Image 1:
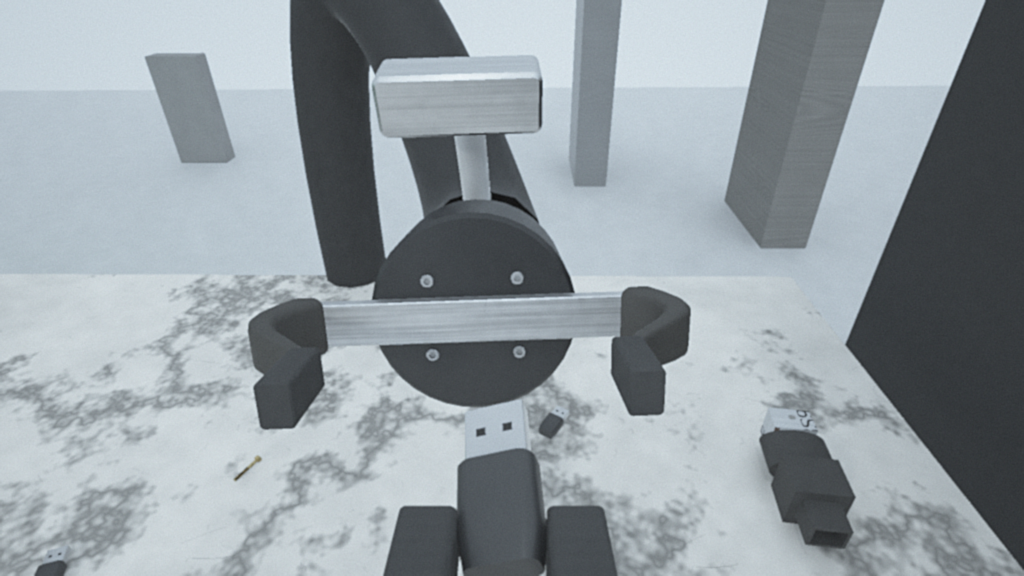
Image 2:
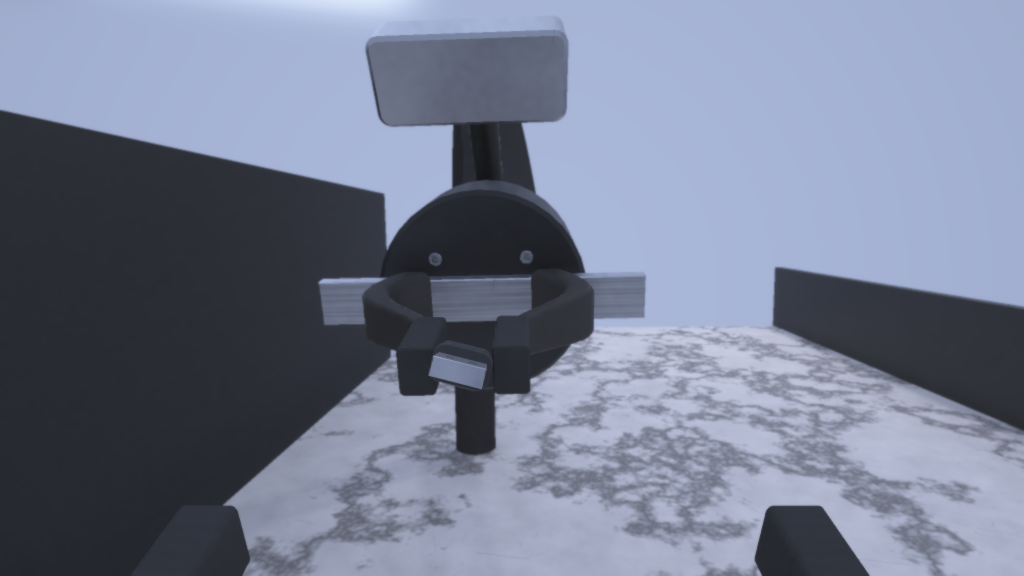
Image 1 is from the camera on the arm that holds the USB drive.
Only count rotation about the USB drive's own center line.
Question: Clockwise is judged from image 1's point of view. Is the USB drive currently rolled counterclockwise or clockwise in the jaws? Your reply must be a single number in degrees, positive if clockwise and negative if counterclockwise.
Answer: -16
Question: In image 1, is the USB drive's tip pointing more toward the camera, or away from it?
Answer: away
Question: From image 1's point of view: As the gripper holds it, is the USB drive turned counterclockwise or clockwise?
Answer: counterclockwise
